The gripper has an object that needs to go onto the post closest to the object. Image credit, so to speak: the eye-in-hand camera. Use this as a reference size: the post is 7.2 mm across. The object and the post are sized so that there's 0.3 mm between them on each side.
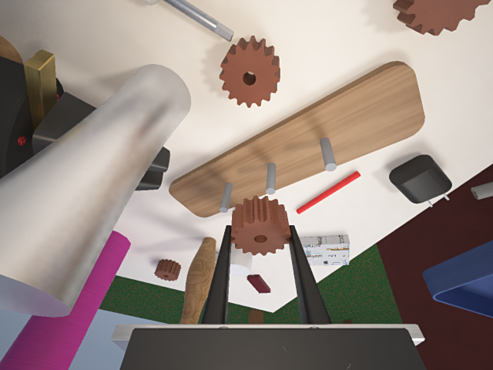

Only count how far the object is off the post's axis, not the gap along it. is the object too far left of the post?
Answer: yes

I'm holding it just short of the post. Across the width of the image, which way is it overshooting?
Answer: To the left.

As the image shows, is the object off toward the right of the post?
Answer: No

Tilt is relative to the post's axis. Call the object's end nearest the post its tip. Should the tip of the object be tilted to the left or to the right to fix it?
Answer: The tip should be tilted to the right.

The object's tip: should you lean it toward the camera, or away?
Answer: toward

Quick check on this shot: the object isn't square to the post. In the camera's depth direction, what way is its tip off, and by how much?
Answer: Away from the camera, 4°

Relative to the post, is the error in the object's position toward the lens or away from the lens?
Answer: Toward the lens

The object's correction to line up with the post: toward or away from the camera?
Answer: Away
